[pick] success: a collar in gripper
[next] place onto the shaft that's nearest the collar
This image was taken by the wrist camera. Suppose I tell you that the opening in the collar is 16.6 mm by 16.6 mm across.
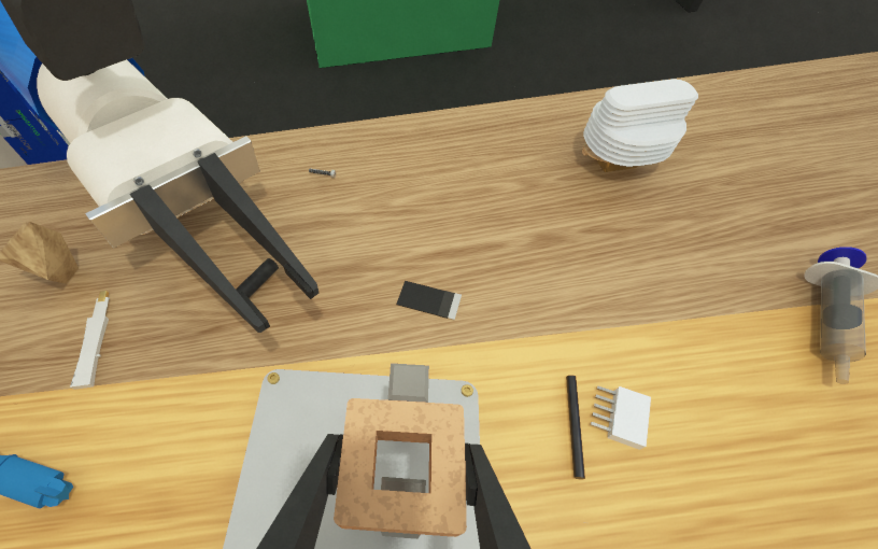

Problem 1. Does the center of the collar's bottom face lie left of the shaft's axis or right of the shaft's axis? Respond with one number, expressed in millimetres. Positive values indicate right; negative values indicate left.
-0.1
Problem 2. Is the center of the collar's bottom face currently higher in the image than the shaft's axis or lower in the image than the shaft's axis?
higher
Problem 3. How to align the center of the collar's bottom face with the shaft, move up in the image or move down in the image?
down
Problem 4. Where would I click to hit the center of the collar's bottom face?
(402, 468)
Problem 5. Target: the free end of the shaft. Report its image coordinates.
(402, 501)
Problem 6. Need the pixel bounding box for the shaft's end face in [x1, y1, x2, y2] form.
[382, 480, 421, 523]
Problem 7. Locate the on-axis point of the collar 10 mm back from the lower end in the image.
(402, 461)
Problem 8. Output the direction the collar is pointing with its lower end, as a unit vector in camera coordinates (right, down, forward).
[0.02, 0.51, 0.86]
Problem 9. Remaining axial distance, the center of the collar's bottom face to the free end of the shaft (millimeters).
Hard to tell when looking along the axis: probably 2 to 18 mm. A look from the side would help.
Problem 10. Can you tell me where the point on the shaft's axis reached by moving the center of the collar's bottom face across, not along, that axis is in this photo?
(403, 496)
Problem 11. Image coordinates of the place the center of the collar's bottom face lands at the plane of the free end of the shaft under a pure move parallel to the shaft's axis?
(401, 475)
